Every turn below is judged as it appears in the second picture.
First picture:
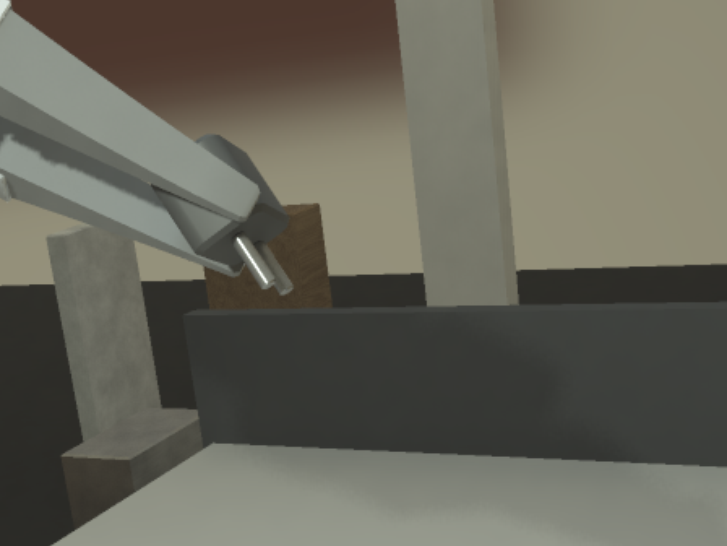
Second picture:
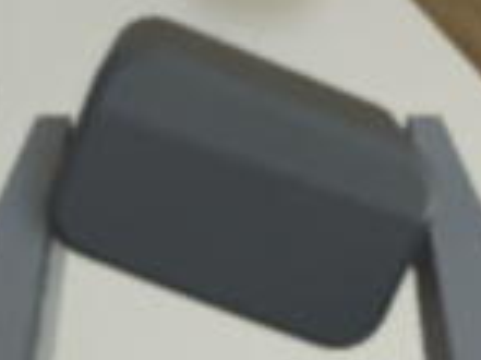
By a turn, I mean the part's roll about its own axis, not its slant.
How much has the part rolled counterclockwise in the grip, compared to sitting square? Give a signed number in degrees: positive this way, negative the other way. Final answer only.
-23
